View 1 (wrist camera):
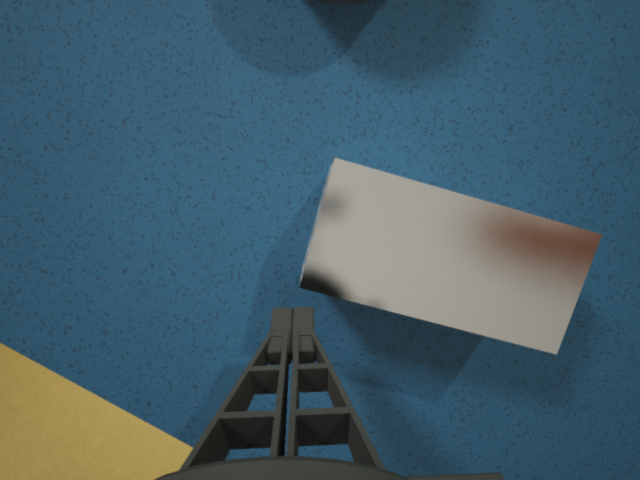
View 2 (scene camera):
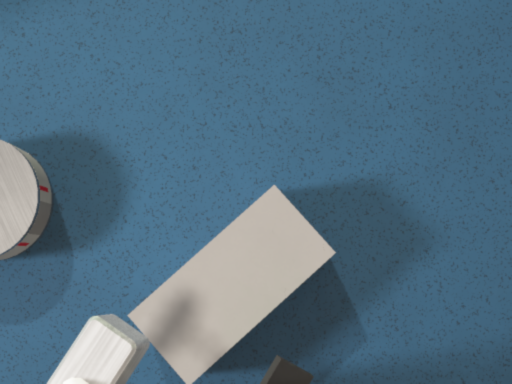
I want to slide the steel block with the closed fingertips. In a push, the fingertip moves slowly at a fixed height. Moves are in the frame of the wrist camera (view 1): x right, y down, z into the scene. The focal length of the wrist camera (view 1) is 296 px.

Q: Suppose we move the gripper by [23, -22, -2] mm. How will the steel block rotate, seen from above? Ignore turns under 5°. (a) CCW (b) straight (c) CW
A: c

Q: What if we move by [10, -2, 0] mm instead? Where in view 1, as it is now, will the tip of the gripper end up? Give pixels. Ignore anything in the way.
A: [314, 308]

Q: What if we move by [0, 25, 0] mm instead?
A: [293, 365]

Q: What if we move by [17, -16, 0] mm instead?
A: [329, 280]
